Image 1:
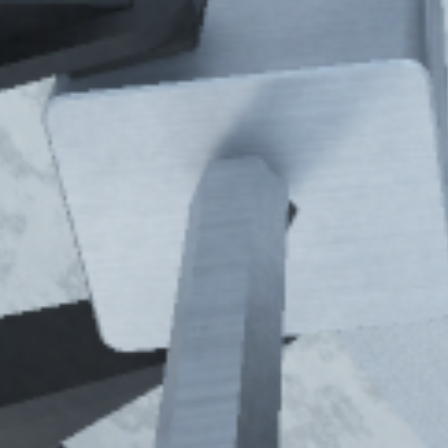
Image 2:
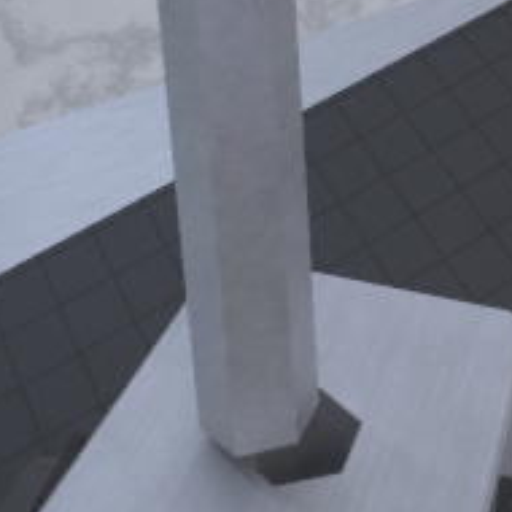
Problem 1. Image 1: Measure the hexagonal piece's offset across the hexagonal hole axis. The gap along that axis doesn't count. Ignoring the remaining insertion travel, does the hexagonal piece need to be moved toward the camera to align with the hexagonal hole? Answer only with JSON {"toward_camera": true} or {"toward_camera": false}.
{"toward_camera": false}

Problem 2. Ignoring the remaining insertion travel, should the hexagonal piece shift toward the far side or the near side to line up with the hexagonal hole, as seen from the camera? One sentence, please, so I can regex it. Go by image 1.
It should shift toward the far side.

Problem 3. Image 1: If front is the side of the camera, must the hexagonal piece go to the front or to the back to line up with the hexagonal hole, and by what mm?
To the back, 4.0 mm.

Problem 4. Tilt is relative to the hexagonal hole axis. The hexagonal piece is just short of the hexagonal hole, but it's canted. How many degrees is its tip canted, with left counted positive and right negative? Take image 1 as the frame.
+2°

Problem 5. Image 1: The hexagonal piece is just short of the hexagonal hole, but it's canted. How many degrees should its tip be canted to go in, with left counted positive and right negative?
-2°

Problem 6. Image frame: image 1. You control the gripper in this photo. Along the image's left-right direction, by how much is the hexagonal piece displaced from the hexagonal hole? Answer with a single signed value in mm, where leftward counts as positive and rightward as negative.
+1.1 mm

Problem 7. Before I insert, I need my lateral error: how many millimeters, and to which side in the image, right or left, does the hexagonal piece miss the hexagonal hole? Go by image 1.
1.1 mm, left

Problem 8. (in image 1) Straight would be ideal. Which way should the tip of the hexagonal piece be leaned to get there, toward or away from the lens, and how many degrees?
Toward the lens, 6°
